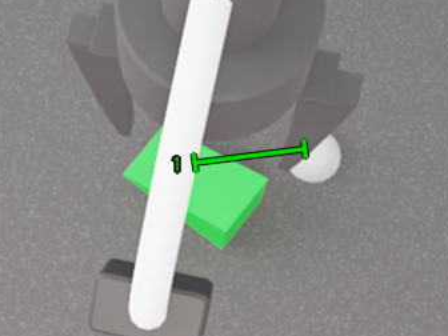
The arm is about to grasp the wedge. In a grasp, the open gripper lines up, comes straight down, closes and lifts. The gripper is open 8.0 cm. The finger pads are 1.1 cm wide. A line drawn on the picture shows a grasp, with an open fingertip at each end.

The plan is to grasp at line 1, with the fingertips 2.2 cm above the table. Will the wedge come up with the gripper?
No.
